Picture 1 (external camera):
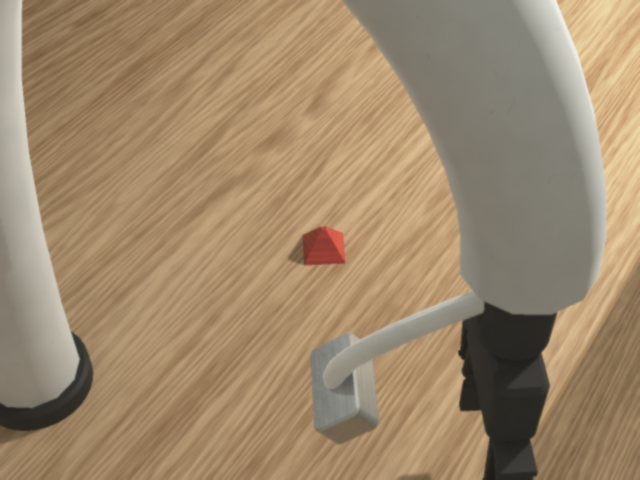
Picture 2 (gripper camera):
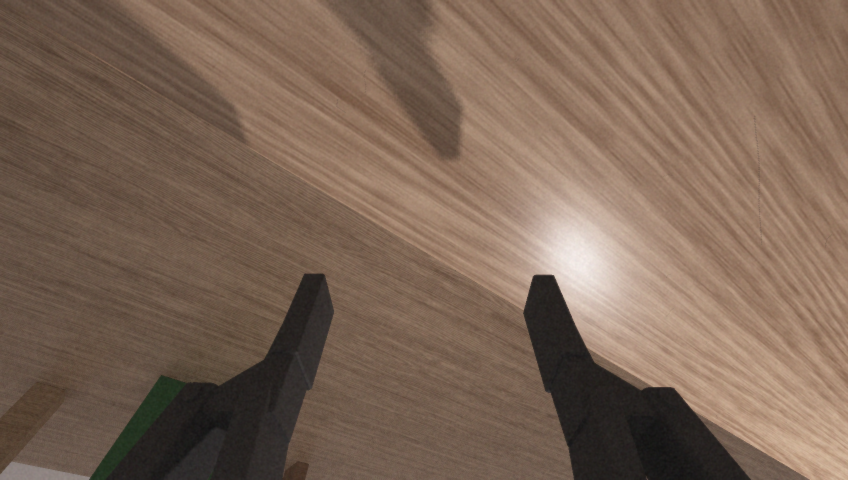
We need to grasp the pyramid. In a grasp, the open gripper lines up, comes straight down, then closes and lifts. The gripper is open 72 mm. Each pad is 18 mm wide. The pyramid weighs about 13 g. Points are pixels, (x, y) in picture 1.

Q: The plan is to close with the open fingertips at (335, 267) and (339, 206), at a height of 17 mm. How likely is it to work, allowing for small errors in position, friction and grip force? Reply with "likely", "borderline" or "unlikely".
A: borderline
